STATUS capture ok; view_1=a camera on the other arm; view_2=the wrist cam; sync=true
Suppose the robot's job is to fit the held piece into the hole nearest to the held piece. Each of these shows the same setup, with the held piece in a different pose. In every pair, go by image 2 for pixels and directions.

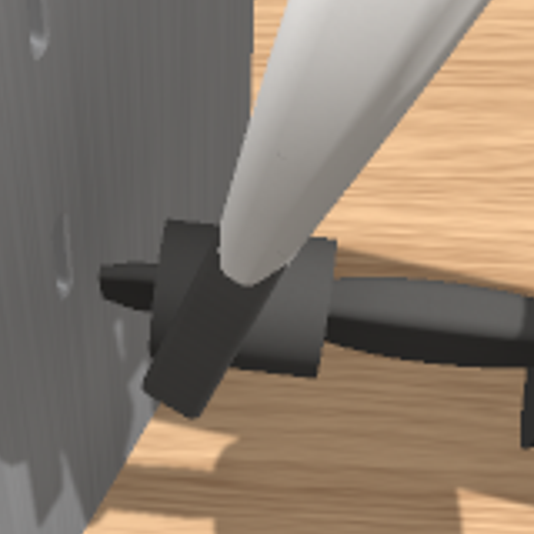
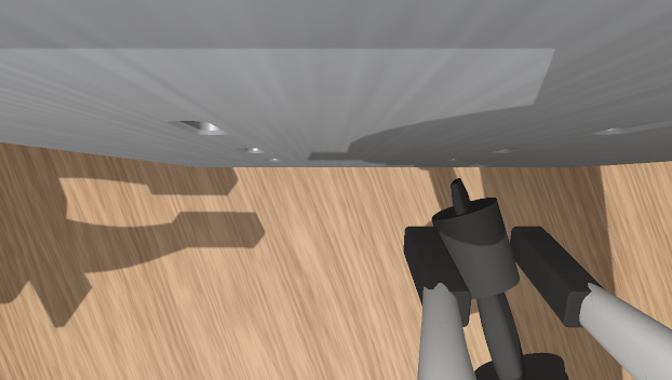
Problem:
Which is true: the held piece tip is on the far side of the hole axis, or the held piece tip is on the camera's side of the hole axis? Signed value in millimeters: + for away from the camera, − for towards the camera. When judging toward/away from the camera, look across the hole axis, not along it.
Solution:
+3

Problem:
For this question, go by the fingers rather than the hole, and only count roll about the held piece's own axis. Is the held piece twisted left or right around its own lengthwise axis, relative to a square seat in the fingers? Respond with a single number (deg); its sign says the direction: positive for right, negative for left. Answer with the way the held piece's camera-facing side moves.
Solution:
-21

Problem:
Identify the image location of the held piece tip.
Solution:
[455, 181]

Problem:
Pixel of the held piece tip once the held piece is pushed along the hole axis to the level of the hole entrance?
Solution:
[455, 160]

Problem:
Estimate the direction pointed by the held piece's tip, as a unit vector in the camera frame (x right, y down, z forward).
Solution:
[-0.31, -0.94, -0.11]

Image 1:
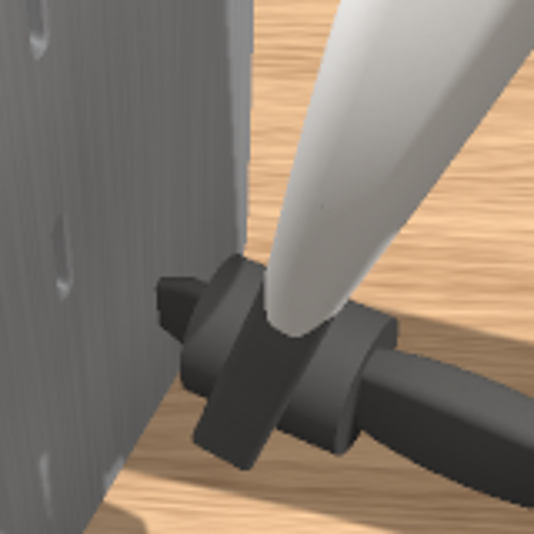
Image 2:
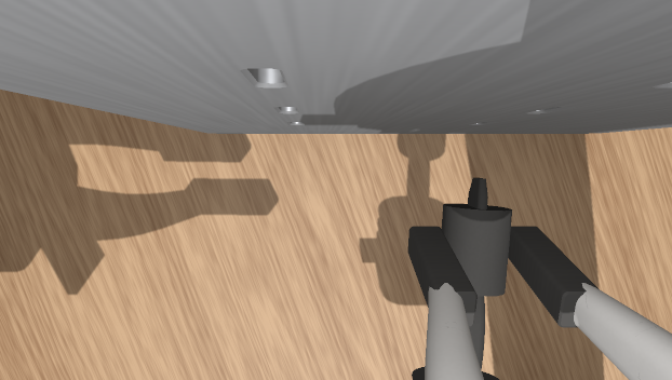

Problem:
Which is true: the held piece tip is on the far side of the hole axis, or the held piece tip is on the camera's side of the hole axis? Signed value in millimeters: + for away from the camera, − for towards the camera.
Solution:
+3

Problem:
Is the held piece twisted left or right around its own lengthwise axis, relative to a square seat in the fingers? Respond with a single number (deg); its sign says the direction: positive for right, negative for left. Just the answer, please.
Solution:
-4

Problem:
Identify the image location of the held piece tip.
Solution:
[479, 178]

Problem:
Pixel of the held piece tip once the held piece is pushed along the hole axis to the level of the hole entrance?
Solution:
[480, 124]

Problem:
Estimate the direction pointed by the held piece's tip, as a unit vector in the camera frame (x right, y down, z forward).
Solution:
[0.05, -0.99, -0.11]

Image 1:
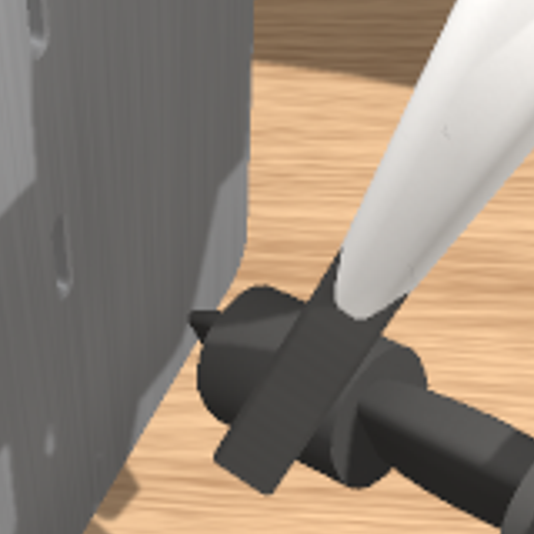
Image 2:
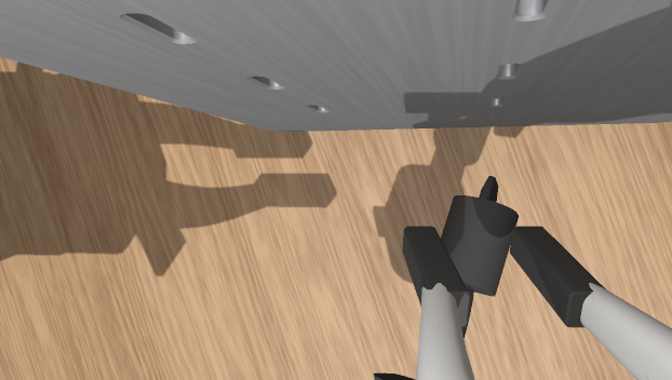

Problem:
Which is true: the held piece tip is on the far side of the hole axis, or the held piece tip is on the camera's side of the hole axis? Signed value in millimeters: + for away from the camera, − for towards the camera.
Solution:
+6

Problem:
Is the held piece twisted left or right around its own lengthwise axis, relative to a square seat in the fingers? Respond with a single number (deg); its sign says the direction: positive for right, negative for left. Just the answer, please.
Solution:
-24

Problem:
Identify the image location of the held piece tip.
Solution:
[493, 181]

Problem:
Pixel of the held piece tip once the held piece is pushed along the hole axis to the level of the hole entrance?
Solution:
[495, 105]

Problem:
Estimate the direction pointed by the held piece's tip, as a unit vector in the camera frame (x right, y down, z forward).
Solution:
[0.32, -0.94, 0.12]

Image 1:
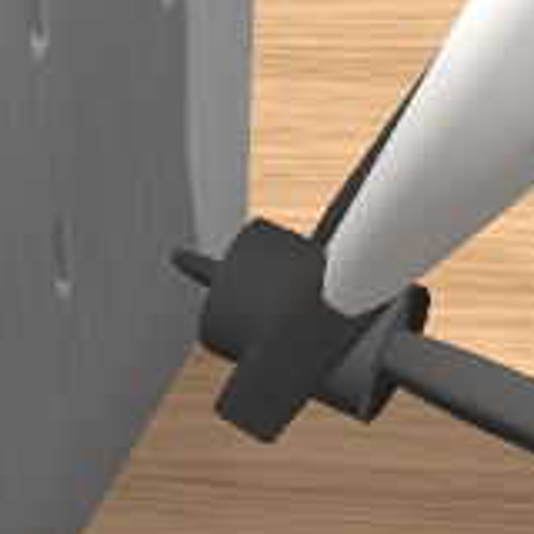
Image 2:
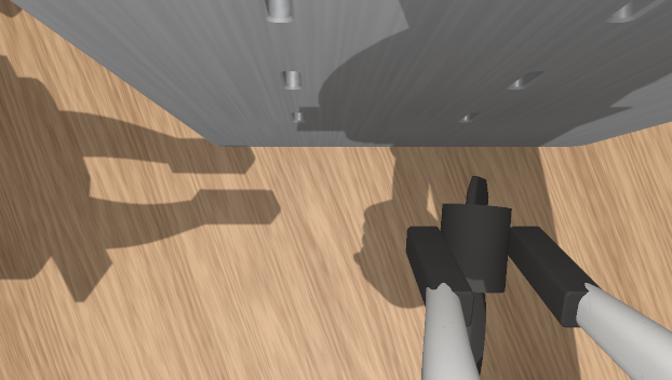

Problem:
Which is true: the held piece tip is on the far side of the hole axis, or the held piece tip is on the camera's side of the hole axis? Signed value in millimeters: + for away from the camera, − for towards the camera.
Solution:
-7

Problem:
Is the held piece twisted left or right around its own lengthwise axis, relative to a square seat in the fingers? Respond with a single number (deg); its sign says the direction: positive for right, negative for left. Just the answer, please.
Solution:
-30

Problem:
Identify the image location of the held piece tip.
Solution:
[479, 177]

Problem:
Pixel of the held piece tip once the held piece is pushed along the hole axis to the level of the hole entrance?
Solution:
[479, 113]

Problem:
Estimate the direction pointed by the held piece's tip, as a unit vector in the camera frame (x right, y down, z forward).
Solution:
[0.08, -1.00, 0.00]

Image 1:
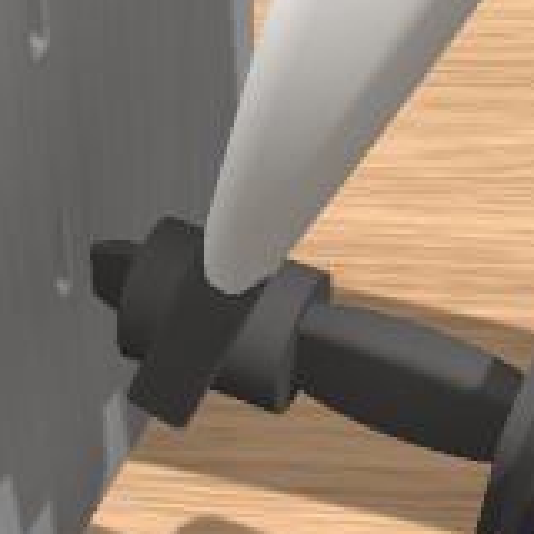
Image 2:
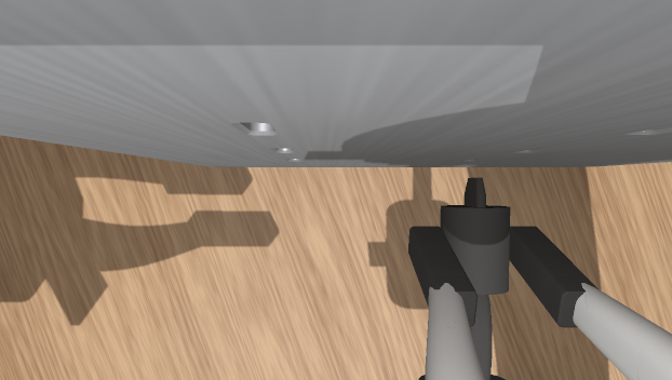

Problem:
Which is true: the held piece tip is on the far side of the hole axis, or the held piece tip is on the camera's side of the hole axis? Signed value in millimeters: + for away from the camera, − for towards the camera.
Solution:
0

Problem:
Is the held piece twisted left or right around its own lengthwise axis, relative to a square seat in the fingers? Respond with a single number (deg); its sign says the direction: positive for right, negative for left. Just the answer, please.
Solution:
-1

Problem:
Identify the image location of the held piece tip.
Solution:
[475, 177]

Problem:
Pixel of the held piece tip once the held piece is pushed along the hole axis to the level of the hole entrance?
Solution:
[475, 160]

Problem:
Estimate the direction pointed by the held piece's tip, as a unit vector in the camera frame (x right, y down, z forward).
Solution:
[0.00, -1.00, -0.07]
